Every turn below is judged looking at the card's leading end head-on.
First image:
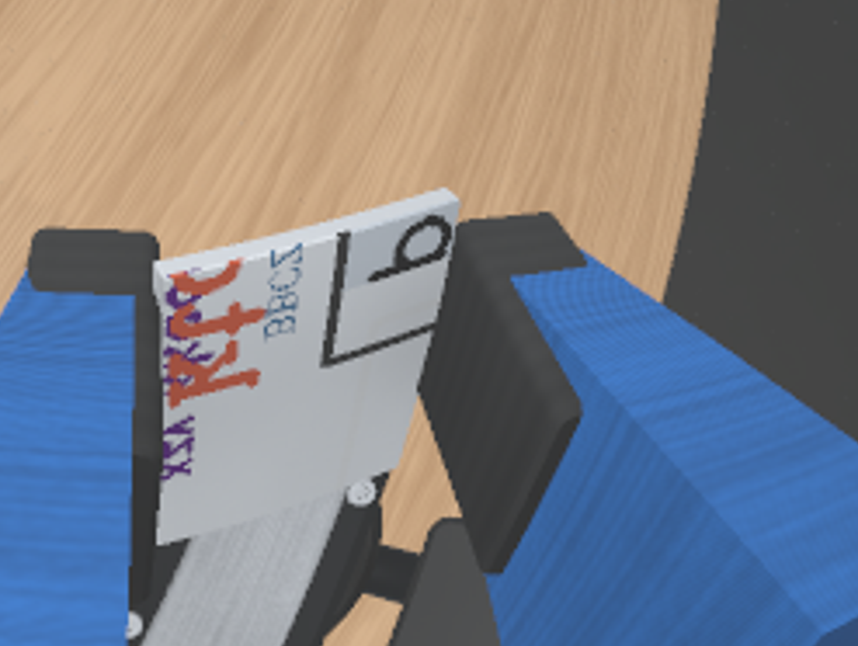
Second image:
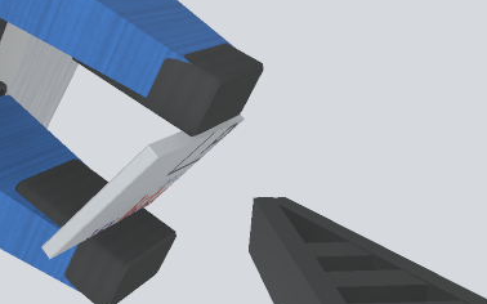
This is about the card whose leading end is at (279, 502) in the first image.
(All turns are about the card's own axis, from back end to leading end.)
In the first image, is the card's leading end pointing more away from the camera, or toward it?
away
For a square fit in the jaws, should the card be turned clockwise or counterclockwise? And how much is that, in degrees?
counterclockwise, 18.0°
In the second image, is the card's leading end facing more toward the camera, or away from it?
toward
